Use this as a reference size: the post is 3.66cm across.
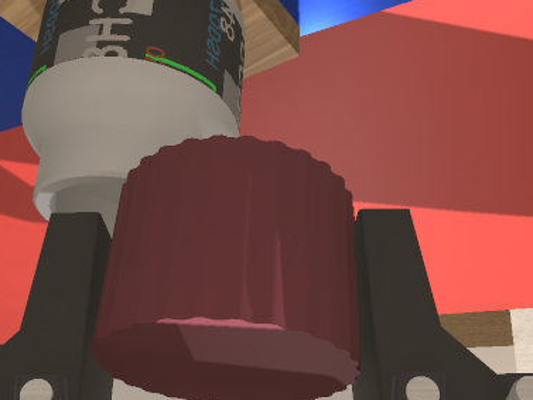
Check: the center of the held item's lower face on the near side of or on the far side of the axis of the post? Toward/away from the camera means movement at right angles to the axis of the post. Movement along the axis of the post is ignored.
near side
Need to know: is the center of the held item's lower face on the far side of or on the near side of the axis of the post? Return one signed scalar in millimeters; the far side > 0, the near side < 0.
-15.0
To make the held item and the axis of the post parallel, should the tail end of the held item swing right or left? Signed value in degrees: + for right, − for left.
1.4
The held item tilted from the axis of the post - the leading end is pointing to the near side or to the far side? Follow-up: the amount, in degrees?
7.5° to the far side
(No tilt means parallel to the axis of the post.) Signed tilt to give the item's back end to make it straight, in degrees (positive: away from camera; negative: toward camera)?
+7.5°
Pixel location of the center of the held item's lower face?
(236, 212)
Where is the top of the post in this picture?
(121, 217)
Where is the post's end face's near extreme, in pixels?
(117, 177)
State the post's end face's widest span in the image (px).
169
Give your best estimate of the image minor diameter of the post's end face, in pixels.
69
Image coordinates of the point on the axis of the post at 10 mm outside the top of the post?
(115, 261)
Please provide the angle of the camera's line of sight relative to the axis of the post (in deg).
65.8
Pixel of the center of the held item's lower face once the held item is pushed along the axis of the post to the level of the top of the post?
(237, 197)
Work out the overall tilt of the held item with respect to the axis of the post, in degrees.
7.7
